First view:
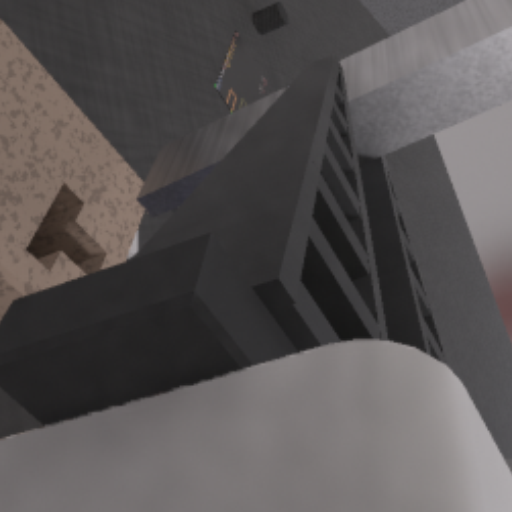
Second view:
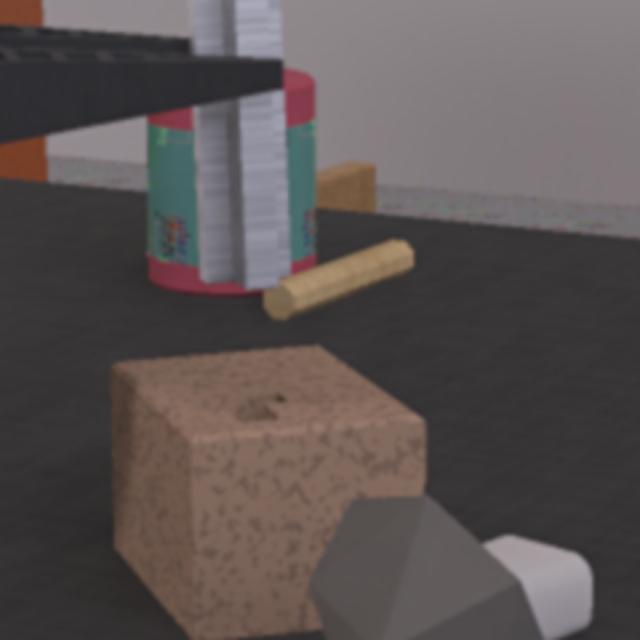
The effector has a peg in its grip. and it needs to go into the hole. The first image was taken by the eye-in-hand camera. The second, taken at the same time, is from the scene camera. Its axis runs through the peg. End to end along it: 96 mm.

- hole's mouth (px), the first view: [74, 241]
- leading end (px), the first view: [173, 199]
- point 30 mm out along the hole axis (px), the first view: [172, 204]
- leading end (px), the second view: [252, 283]
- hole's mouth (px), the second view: [247, 408]
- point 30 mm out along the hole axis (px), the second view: [245, 283]
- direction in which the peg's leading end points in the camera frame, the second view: [0.06, 0.99, 0.14]
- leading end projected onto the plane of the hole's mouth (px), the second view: [253, 407]
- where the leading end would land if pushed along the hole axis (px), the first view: [77, 236]
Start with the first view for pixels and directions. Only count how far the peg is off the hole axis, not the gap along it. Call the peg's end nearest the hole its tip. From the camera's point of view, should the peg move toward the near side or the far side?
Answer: Toward the near side.
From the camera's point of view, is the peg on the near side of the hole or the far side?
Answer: The far side.
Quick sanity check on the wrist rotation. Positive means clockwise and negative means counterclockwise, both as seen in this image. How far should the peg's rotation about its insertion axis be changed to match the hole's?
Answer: -4°
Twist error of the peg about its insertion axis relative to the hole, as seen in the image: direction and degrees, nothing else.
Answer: clockwise 4°
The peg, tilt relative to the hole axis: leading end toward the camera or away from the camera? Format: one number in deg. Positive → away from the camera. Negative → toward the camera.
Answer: +3
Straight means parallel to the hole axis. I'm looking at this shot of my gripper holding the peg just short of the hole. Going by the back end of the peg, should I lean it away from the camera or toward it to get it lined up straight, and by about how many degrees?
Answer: Away from the camera, 3°
